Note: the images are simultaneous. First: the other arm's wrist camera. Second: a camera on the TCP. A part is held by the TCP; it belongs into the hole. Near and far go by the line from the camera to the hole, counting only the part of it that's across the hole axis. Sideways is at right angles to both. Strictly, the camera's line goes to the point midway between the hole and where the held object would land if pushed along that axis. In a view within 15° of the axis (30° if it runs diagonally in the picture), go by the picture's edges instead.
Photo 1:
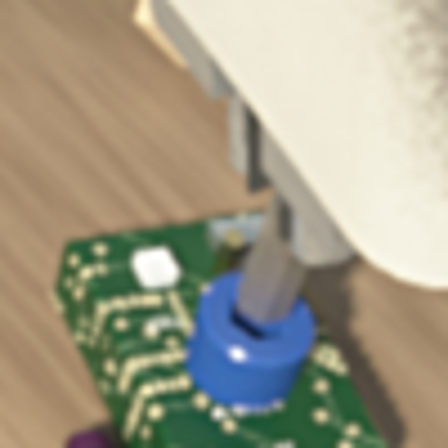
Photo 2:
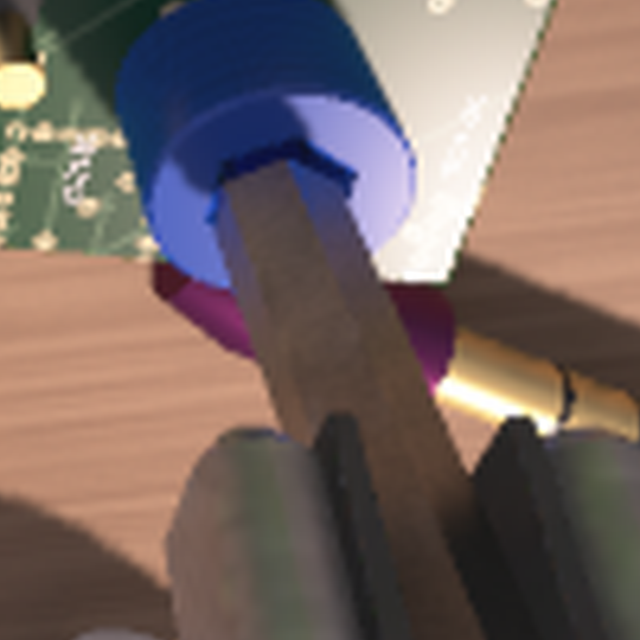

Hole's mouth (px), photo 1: (258, 316)
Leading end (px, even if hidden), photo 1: (261, 304)
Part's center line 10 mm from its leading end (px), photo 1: (279, 258)
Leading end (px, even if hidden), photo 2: (274, 205)
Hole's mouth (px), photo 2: (281, 197)
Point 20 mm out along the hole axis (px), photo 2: (375, 448)
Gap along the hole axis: 1 mm
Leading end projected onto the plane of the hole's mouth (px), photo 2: (269, 190)
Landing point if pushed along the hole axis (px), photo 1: (258, 311)
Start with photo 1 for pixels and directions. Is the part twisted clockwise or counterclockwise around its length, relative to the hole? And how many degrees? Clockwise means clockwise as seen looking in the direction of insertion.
Counterclockwise, 6°
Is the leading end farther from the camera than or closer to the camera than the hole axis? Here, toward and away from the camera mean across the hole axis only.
Farther
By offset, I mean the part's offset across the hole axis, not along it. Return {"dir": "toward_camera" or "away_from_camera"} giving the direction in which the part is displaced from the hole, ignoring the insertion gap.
{"dir": "away_from_camera"}
